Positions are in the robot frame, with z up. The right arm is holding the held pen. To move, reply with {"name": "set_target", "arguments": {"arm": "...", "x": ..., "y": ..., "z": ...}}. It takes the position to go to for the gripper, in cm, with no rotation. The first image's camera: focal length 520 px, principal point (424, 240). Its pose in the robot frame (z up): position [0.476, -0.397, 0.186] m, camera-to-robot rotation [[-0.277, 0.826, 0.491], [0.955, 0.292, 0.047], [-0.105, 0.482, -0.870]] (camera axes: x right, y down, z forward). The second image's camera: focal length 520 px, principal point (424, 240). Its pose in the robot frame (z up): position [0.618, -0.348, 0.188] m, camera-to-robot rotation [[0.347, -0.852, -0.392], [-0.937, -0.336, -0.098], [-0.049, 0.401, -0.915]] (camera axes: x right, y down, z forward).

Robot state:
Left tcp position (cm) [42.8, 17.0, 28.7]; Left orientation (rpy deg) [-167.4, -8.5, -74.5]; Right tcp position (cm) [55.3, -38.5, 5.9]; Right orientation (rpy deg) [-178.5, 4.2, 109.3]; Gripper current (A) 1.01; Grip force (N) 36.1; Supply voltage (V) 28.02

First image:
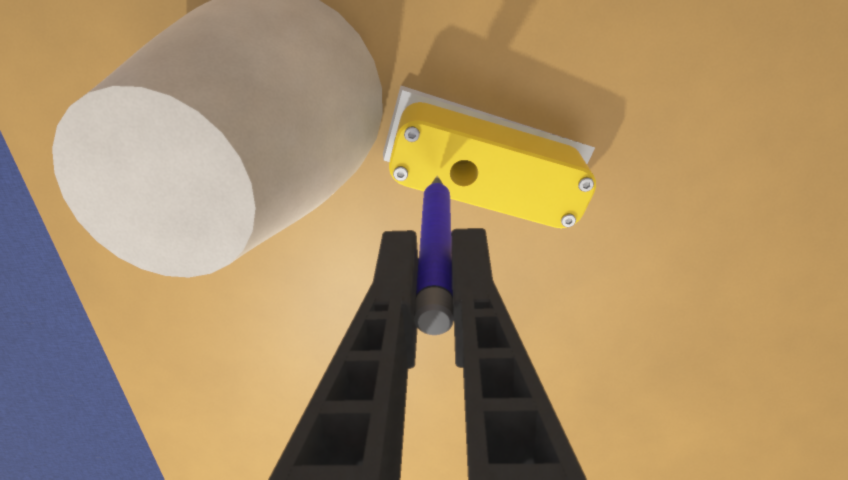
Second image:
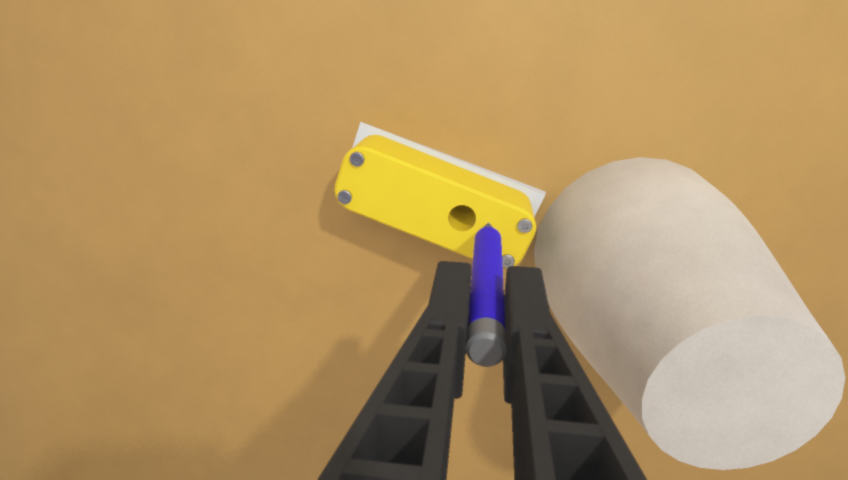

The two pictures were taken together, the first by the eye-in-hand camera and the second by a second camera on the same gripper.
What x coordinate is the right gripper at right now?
55.3

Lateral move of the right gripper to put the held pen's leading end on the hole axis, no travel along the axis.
{"name": "set_target", "arguments": {"arm": "right", "x": 55.0, "y": -37.5, "z": 5.8}}

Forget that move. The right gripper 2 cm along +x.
{"name": "set_target", "arguments": {"arm": "right", "x": 57.3, "y": -38.5, "z": 5.9}}
